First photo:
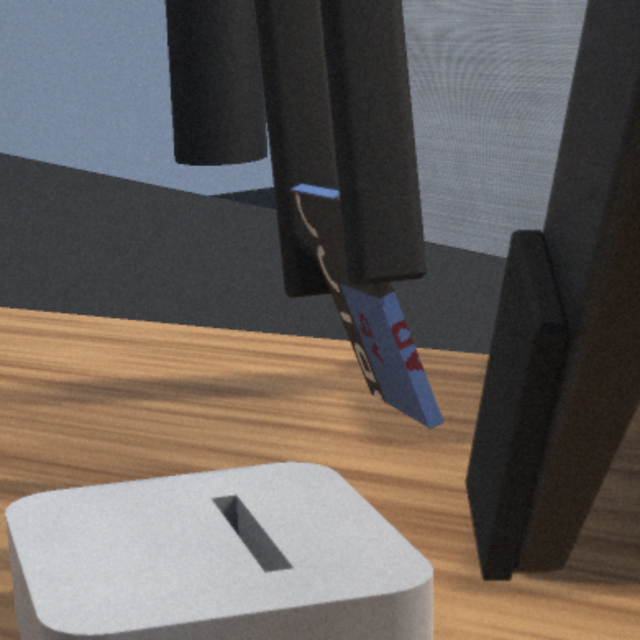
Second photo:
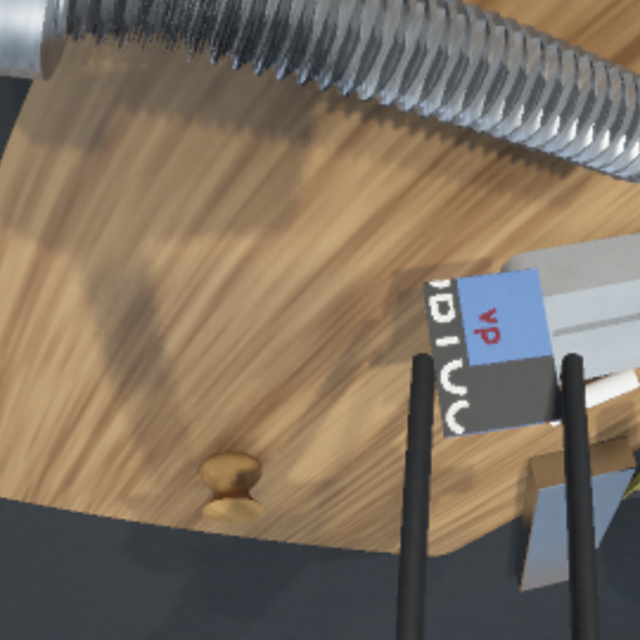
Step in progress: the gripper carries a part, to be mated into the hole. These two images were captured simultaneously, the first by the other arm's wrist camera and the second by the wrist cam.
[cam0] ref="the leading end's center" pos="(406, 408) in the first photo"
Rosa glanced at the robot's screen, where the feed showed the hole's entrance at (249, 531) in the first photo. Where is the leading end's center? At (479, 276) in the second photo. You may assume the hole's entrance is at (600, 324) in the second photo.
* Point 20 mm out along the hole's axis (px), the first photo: (242, 361)
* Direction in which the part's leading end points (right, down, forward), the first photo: [0.39, 0.86, 0.33]
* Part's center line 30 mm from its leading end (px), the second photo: (503, 418)
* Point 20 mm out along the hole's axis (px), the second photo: (626, 390)
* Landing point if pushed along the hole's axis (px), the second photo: (477, 267)
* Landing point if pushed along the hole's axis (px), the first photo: (406, 426)
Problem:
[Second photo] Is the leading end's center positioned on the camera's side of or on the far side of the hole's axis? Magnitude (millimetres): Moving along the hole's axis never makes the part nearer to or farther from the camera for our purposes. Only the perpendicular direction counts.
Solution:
Camera's side, 38 mm
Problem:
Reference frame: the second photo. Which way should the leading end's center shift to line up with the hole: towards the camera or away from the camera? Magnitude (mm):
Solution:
Away, 38 mm
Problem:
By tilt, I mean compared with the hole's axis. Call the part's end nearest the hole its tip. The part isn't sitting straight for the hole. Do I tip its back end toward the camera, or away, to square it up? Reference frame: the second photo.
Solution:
Toward
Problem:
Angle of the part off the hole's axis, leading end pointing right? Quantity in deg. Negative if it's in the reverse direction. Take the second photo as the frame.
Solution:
9
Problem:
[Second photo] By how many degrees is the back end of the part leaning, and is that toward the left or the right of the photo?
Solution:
9°, toward the left.
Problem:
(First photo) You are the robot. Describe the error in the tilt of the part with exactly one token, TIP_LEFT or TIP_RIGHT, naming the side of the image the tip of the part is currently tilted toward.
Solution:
TIP_RIGHT
